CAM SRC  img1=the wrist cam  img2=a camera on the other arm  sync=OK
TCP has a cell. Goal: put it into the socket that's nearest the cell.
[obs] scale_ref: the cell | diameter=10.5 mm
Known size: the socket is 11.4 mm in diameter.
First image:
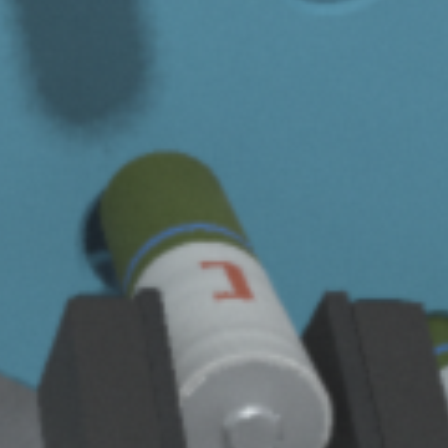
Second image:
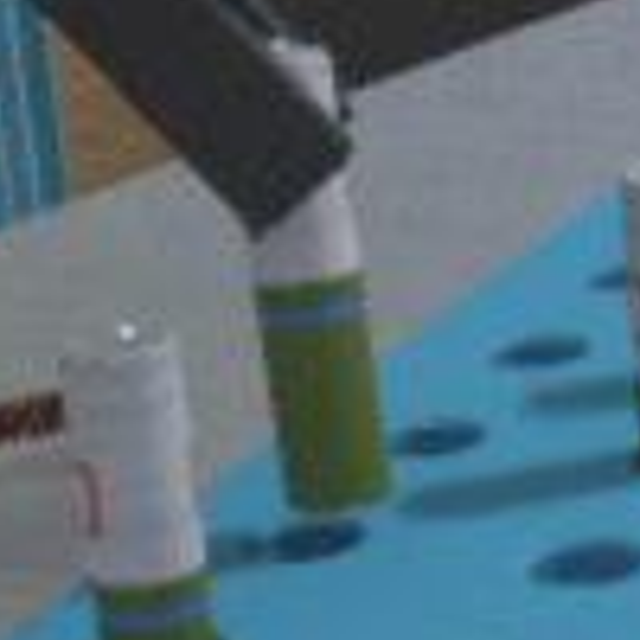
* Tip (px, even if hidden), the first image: [161, 207]
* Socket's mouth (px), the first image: [149, 239]
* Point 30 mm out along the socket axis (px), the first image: [245, 364]
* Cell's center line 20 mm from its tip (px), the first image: [195, 292]
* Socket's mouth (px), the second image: [302, 538]
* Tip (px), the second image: [340, 500]
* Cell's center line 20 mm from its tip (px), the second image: [310, 301]
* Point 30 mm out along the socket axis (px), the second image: [267, 245]
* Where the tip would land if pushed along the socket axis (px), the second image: [343, 533]
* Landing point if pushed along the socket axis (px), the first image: [151, 195]
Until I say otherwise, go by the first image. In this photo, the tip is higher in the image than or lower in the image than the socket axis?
Higher
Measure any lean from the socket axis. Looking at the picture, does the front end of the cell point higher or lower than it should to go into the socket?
higher
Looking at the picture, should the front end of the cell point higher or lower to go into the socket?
lower
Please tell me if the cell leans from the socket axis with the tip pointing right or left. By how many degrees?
6.1 deg right
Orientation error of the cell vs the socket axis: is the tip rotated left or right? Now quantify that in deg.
6.1 deg right
